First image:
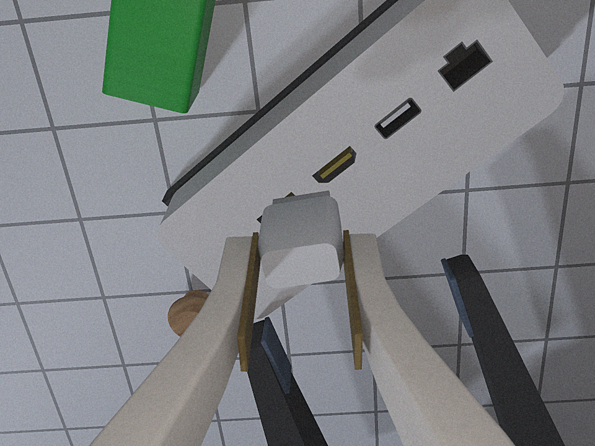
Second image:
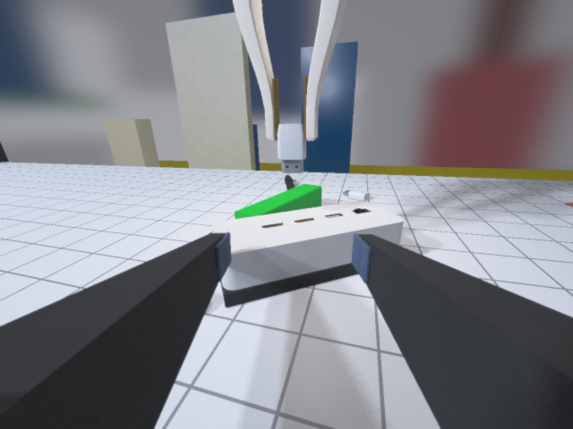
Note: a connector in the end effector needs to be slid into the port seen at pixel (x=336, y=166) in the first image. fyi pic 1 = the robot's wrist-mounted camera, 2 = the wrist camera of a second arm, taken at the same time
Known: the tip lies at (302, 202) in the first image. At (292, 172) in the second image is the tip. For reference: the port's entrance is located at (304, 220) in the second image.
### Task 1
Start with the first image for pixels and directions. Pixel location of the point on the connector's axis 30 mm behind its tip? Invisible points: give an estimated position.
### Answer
(300, 265)

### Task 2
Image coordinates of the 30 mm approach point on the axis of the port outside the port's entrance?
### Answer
(341, 213)

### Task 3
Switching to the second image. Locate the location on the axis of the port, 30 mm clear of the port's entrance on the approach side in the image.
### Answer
(304, 176)

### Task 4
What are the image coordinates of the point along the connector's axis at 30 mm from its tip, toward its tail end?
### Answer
(291, 124)

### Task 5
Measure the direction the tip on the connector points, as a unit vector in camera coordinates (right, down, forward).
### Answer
[0.02, 0.94, 0.34]

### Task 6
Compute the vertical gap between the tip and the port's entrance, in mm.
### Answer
31.3 mm

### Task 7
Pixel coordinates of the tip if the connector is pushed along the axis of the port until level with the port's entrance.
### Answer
(293, 216)

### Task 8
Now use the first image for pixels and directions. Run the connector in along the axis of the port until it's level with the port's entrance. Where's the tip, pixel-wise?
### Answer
(303, 155)

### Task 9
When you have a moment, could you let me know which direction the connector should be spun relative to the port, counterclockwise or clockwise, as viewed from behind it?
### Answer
Counterclockwise

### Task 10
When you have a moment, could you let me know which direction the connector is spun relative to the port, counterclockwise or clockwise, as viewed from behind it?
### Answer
Clockwise

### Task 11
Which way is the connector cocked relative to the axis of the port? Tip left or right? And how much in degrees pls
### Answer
Right, 0.3°

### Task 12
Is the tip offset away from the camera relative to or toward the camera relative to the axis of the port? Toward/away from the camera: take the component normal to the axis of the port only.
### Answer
Toward

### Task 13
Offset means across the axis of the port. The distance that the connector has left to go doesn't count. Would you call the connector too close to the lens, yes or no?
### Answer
Yes

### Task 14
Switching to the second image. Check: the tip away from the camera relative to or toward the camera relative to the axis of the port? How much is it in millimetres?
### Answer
Away, 6.6 mm
